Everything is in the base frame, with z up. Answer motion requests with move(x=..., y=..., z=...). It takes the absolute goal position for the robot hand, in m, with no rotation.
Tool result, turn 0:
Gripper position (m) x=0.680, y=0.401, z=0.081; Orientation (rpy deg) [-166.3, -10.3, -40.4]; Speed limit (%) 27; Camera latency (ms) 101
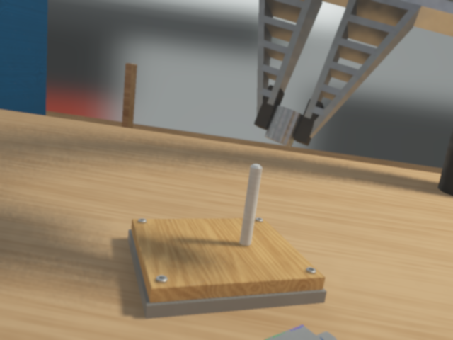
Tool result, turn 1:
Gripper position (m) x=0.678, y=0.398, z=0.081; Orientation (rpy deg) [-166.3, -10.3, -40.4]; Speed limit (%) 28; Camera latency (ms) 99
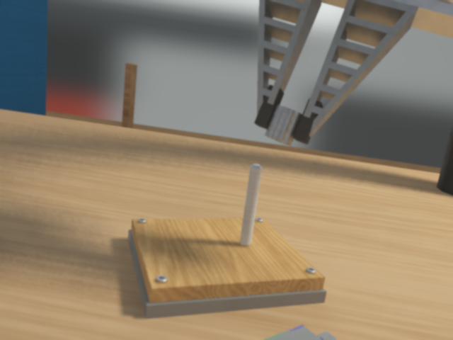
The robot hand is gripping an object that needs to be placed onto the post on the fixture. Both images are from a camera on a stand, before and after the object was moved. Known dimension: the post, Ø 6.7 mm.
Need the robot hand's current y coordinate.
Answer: 0.398
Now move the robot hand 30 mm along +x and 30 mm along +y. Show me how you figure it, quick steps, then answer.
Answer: Now at x=0.678, y=0.398, z=0.081
Move by x=0.030, y=0.030, z=0.000
x: 0.678 + 0.030 = 0.708
y: 0.398 + 0.030 = 0.428
z: 0.081 + 0.000 = 0.081
So: move(x=0.708, y=0.428, z=0.081)
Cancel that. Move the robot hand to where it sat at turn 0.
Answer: move(x=0.680, y=0.401, z=0.081)
